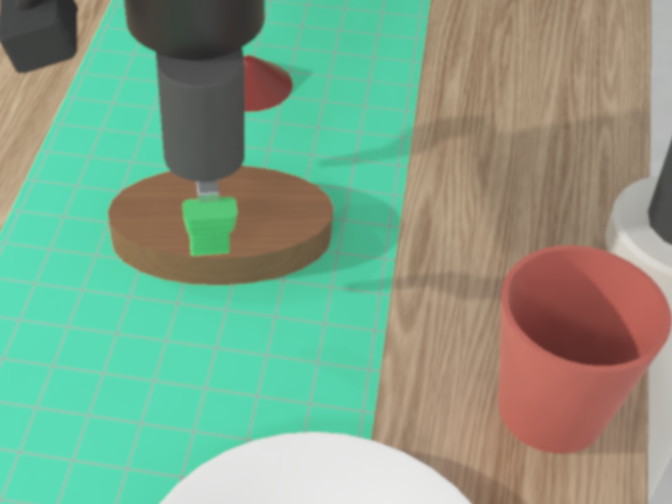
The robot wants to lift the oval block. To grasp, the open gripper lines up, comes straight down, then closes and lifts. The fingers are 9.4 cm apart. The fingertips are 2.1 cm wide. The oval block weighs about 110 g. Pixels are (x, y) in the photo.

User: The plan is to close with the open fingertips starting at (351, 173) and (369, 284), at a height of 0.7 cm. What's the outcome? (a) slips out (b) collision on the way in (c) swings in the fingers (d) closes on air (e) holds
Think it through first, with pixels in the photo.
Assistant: Way in: clear.
Between the pads: nothing. They close 0.6 cm to the side of it.
Answer: d
